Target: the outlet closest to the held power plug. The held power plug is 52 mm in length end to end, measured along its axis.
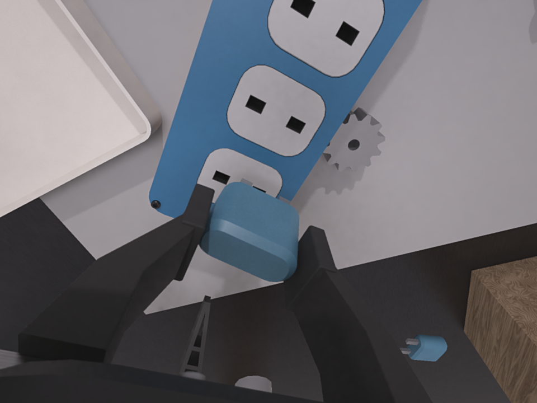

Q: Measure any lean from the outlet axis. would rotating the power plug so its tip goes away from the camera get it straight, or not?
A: no
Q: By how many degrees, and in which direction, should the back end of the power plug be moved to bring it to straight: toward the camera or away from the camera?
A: 3°, away from the camera
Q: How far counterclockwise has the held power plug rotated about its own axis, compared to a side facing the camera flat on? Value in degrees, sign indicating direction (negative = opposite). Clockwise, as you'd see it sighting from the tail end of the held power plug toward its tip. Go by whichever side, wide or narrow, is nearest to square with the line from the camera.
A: -10
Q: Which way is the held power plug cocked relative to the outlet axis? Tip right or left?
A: Right
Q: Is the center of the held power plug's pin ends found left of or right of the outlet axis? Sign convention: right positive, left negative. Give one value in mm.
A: 14.0
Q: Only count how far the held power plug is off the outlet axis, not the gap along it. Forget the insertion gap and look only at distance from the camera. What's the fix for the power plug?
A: Move it away from the camera.
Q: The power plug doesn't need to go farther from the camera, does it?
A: Yes, it does.
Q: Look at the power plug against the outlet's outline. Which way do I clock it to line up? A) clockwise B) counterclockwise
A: A
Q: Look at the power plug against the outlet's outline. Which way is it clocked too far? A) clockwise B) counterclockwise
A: B
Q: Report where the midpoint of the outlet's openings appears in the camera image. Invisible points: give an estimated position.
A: (239, 185)
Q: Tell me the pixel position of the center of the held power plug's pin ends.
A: (265, 192)
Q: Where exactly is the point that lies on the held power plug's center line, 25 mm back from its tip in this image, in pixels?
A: (257, 217)
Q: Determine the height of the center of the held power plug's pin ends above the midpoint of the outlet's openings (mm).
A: 9.5
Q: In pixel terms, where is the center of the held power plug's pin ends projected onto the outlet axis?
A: (238, 194)
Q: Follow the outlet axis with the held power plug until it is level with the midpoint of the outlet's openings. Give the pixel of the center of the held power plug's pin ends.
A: (264, 183)
